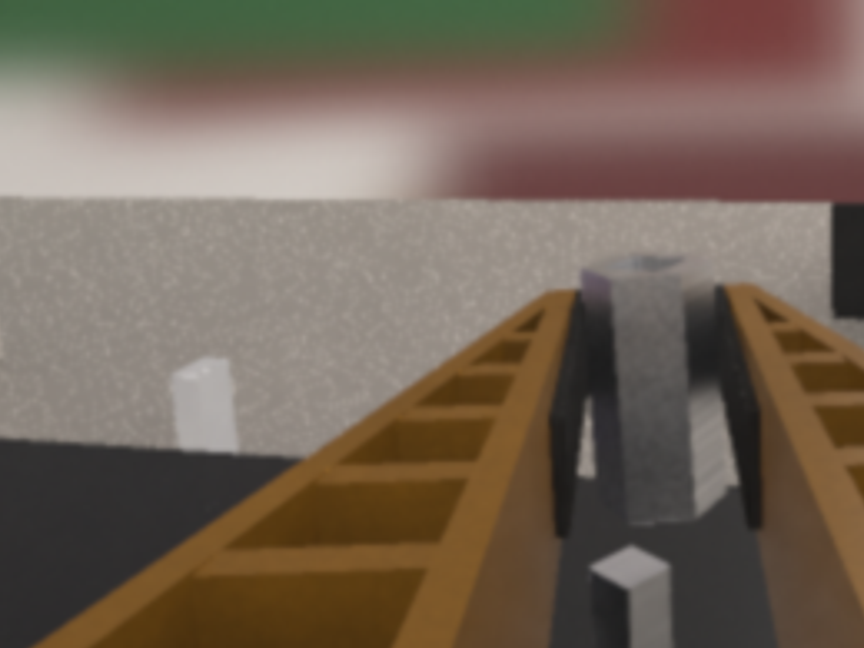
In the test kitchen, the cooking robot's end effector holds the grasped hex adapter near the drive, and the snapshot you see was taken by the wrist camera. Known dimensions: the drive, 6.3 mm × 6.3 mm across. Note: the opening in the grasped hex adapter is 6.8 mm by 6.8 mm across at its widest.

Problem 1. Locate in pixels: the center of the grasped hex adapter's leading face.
(661, 498)
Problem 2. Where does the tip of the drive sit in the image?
(629, 566)
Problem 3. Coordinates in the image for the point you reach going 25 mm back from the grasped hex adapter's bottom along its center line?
(646, 272)
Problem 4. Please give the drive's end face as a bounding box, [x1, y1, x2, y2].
[588, 545, 671, 589]
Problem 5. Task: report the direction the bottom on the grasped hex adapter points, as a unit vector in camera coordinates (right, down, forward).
[0.07, 0.99, 0.13]
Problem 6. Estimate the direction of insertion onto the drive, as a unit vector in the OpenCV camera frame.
[0.03, 0.99, 0.16]
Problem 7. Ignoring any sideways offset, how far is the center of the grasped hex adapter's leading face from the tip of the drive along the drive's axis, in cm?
0.68 cm
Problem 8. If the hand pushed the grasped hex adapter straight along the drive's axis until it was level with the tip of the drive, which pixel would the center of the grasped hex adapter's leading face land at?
(663, 556)
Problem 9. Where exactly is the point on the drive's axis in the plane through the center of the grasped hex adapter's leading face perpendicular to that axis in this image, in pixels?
(627, 507)
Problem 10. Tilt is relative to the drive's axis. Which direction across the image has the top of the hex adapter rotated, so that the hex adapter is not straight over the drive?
Left
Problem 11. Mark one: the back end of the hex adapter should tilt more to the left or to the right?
right
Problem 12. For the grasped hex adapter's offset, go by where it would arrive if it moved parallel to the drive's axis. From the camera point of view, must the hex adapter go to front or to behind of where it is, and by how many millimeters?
To front, 1.8 mm
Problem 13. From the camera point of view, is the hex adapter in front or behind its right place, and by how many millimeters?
Behind, 1.8 mm
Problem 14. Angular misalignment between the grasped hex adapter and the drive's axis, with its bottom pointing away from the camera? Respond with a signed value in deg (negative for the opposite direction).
-2
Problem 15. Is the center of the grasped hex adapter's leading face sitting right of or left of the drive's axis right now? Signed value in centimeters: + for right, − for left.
0.37
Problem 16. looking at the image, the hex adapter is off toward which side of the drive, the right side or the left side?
the right side
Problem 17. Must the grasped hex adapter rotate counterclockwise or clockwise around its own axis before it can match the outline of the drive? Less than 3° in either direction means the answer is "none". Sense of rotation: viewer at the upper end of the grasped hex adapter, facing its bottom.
Clockwise
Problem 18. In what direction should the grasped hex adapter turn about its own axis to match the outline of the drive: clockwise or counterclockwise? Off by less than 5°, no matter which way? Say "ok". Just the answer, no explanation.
Clockwise
